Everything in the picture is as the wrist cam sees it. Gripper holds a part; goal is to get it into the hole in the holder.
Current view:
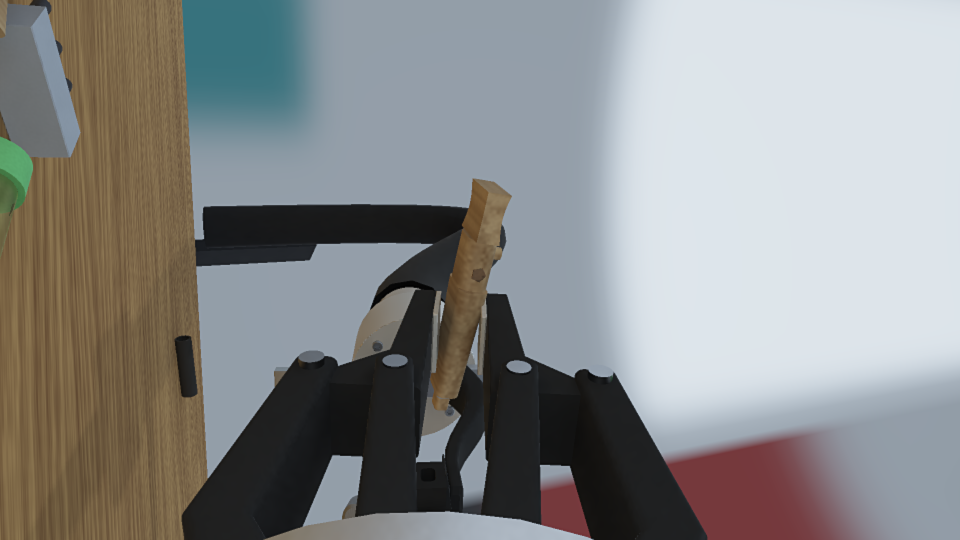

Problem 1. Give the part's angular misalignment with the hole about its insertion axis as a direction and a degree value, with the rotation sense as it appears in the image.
anticlockwise 9 deg
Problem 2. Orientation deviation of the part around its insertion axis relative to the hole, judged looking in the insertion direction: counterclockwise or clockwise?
counterclockwise
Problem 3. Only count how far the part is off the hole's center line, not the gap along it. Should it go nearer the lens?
No
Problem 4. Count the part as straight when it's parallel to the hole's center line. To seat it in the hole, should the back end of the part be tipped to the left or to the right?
left
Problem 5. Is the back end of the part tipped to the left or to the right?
right
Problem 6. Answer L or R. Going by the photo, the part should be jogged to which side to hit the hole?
L
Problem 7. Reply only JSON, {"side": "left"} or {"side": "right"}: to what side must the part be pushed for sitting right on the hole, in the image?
{"side": "left"}
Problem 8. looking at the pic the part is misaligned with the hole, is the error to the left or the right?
to the right
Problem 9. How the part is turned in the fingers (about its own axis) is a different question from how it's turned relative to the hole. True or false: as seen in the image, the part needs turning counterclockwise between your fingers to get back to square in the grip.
False
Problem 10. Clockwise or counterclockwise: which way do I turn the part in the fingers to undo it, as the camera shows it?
clockwise
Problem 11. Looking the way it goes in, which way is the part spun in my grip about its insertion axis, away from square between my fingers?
Counterclockwise
